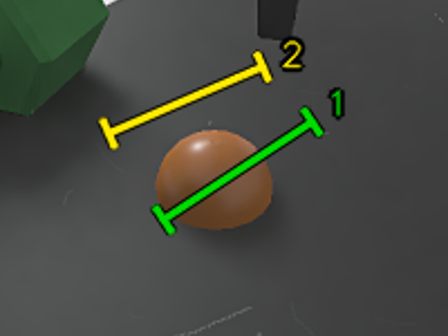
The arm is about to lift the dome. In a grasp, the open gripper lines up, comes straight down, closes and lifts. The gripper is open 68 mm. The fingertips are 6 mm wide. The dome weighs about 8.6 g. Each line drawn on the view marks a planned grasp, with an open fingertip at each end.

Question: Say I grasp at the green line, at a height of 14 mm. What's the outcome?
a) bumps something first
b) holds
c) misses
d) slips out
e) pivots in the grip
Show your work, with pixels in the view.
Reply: Open fingertips: [163, 219] and [311, 121]
Way in: clear.
The fingers overlap it by 4 mm from their tips.
They meet a corner or a slope.
That's too steep for friction to hold.
Answer: d
